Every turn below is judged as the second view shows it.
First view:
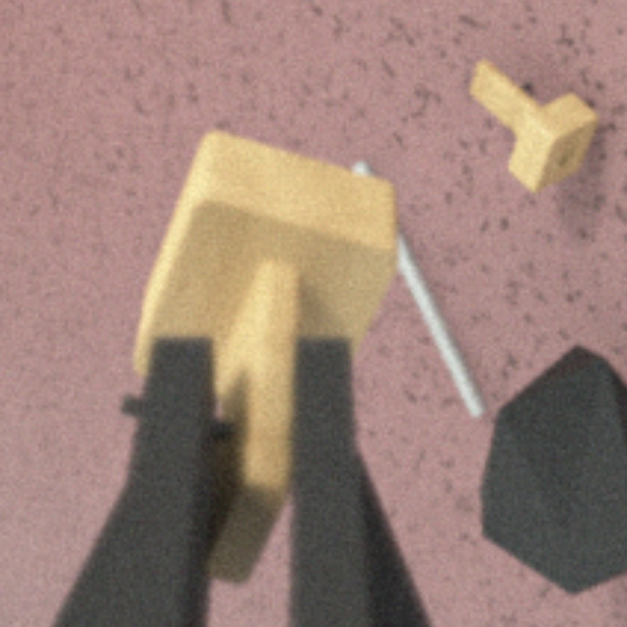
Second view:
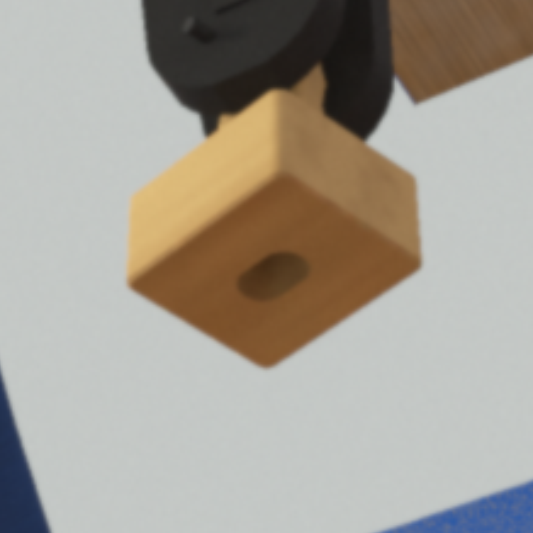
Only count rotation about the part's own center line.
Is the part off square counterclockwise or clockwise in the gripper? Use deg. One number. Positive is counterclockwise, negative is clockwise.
19
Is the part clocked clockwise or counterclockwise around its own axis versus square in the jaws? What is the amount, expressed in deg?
counterclockwise, 19 degrees
